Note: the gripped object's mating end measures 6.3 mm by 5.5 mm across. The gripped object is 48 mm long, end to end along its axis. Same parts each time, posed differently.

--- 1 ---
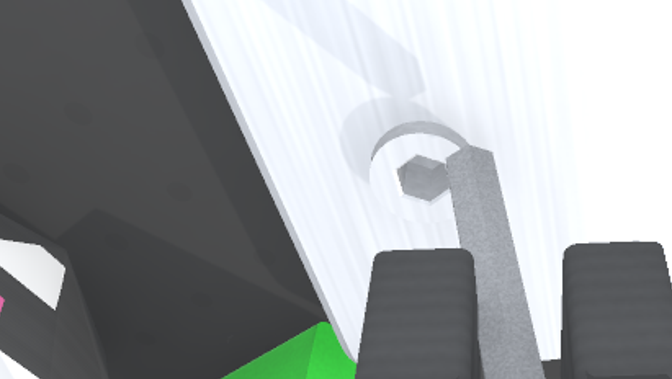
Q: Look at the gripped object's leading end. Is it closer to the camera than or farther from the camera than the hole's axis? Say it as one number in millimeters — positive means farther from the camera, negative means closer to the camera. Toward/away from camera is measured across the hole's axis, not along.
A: -5.6

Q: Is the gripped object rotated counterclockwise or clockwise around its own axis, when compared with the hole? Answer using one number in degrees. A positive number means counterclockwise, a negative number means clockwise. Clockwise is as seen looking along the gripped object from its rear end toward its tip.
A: -6

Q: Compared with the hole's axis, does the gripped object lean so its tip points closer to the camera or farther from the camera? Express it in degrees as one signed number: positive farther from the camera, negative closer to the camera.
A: -8
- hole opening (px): (423, 180)

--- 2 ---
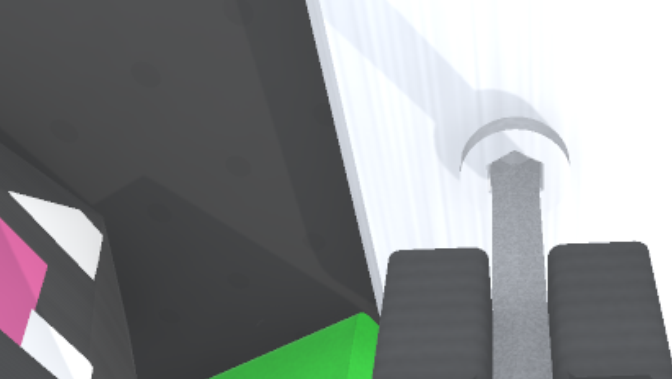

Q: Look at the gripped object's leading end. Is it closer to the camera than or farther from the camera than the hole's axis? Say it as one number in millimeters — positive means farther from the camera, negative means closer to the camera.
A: 0.0

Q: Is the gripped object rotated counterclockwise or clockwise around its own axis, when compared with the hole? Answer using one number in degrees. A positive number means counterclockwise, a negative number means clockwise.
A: 0

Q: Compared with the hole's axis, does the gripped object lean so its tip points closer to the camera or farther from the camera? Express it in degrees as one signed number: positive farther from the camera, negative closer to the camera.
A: 0
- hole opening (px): (515, 178)

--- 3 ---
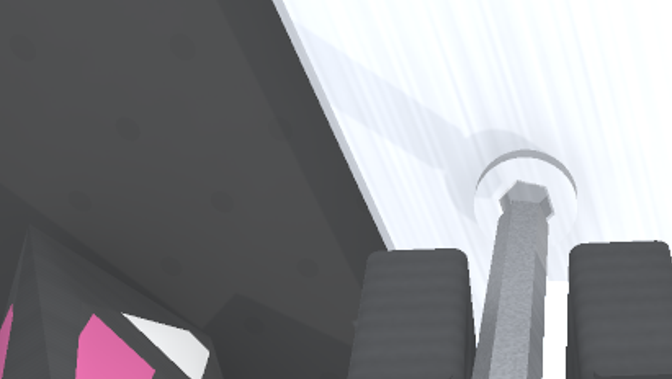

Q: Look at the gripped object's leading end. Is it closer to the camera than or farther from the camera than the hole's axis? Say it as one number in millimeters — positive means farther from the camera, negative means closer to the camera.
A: +0.1

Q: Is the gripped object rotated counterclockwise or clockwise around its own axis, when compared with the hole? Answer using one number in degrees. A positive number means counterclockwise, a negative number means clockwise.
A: +6

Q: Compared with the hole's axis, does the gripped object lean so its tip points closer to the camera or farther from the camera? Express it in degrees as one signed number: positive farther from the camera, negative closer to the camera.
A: 0
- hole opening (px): (525, 207)

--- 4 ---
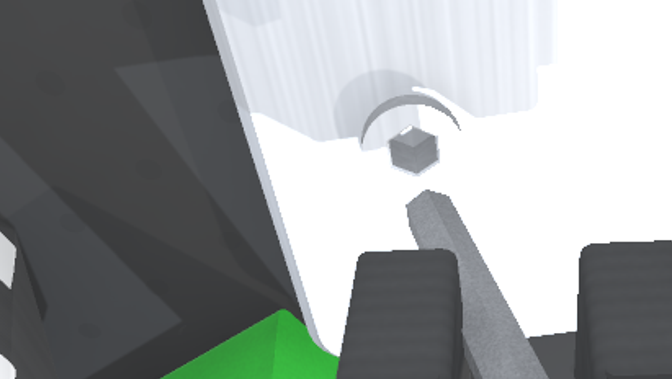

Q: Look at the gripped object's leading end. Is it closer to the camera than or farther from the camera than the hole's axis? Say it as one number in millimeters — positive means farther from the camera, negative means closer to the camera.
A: +1.3

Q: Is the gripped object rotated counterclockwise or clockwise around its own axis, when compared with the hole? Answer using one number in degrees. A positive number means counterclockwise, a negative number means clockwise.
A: 0

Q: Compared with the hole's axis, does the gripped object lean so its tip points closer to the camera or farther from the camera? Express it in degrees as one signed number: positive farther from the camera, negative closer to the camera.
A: +4
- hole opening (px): (413, 152)

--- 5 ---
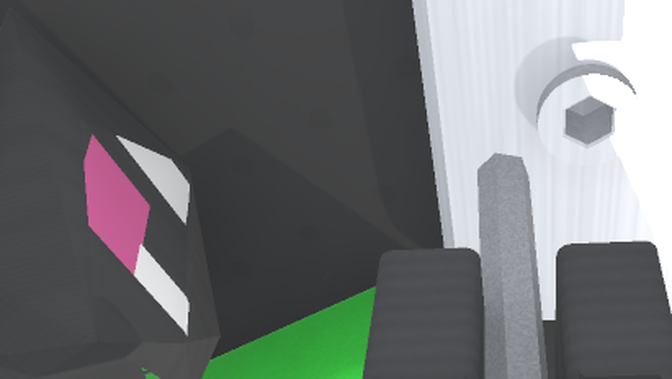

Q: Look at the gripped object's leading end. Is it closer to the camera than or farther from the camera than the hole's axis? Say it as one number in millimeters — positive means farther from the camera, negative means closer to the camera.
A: -2.3

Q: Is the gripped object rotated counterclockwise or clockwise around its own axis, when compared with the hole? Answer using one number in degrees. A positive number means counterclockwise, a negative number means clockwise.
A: +15

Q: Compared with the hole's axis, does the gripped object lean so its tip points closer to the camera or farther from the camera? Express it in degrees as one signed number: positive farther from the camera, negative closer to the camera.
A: -5
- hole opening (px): (589, 122)
